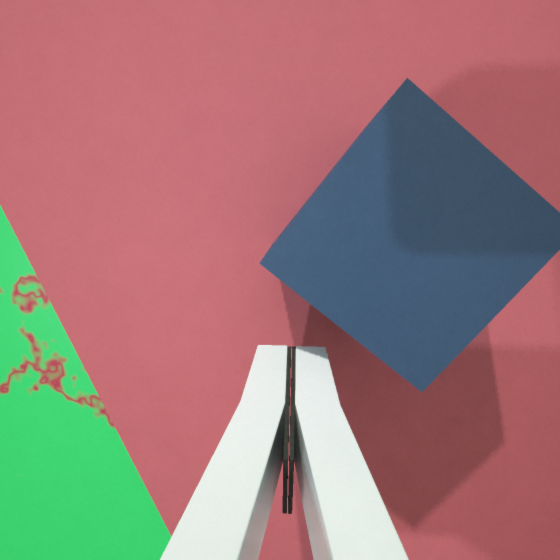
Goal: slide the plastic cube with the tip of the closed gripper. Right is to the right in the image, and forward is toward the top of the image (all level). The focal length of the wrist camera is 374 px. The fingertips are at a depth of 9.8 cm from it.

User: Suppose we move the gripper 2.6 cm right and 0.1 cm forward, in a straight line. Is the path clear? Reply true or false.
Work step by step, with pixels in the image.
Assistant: Path of the gripper's tip: (290, 372) to (392, 370)
Height above the table: 2.9 cm to 2.9 cm
After 1.3 cm, a finger hits the plastic cube at (378, 346).
Answer: false

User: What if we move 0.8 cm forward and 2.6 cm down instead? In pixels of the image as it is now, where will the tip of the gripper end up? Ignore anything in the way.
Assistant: (292, 314)

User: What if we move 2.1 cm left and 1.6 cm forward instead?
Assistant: (209, 311)
